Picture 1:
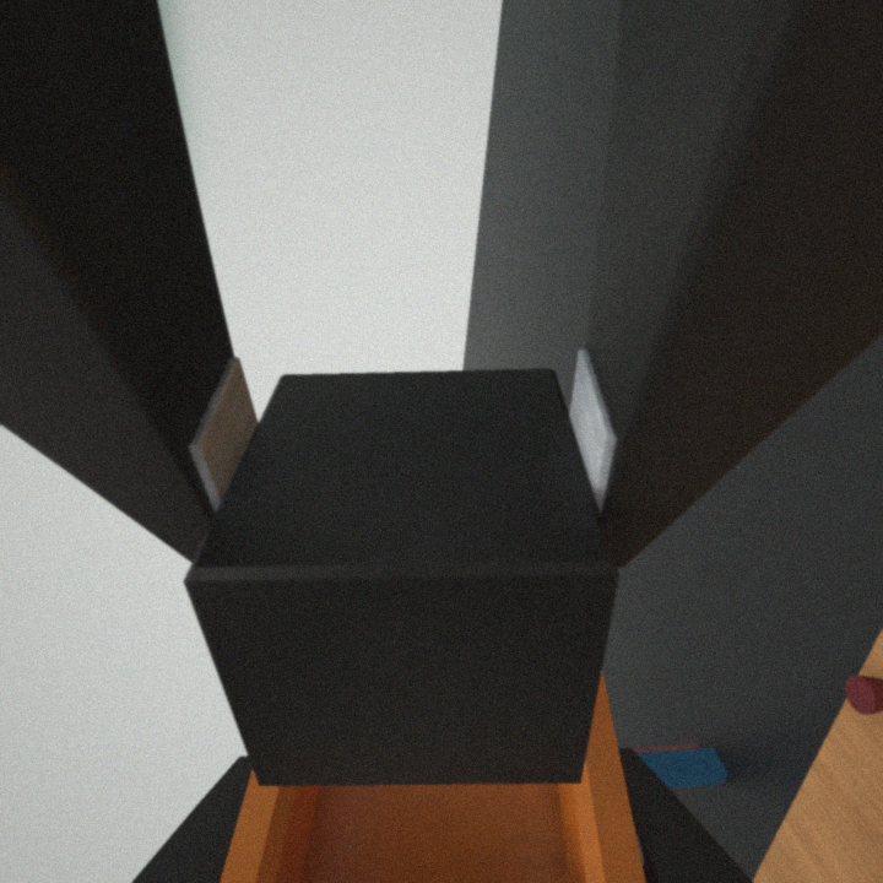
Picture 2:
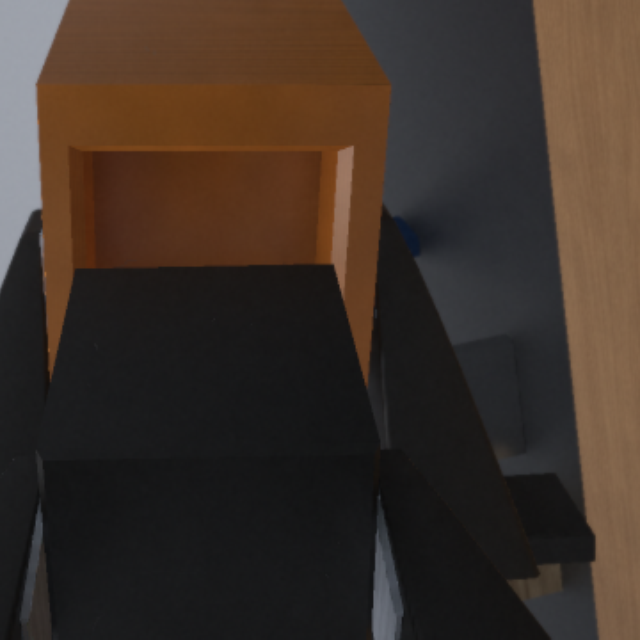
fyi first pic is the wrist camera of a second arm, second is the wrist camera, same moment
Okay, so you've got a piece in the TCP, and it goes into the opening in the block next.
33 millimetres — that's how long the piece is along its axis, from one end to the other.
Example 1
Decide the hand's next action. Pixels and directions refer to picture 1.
It's lined up and straight, so slide it straight in.

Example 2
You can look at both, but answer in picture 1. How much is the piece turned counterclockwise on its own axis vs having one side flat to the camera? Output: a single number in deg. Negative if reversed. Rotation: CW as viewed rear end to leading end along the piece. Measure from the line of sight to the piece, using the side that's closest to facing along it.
-5
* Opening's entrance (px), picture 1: [436, 736]
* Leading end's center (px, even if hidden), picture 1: [424, 653]
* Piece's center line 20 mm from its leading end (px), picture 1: [416, 539]
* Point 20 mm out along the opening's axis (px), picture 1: [433, 652]
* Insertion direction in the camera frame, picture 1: [0.01, 0.83, 0.56]
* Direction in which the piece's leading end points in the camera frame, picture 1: [0.03, 0.83, 0.56]
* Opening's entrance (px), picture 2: [209, 269]
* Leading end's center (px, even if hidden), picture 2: [206, 370]
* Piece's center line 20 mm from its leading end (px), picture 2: [208, 487]
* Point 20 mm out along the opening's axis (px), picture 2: [214, 352]
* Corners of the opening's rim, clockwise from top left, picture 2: [81, 157], [340, 157], [326, 372], [88, 373]
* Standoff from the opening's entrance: 21.8 mm
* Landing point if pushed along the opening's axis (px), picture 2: [202, 277]
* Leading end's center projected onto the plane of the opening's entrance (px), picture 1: [428, 745]
